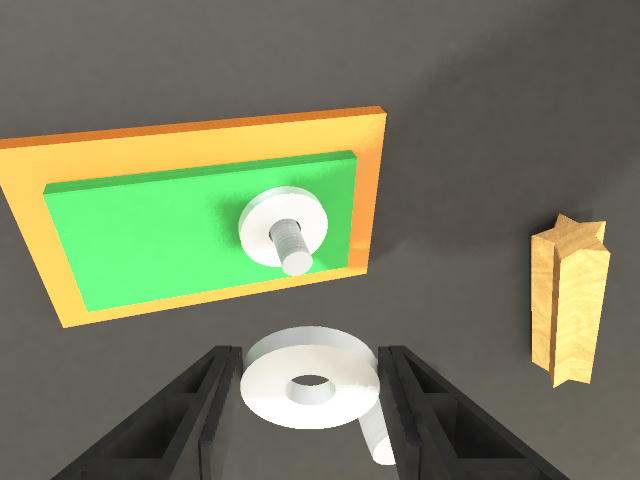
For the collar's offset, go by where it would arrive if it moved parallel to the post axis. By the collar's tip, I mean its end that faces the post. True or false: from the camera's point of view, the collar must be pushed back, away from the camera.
True
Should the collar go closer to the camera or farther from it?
Farther
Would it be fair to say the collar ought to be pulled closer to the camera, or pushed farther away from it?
pushed
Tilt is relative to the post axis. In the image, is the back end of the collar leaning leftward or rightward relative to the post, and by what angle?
Leftward, 15°
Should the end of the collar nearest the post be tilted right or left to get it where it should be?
left
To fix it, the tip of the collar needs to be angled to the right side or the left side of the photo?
It needs to be angled to the left side.
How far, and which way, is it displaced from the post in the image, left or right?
5.8 mm left
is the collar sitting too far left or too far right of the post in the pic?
too far left
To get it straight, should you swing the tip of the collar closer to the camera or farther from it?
closer
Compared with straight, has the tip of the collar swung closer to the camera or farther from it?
farther
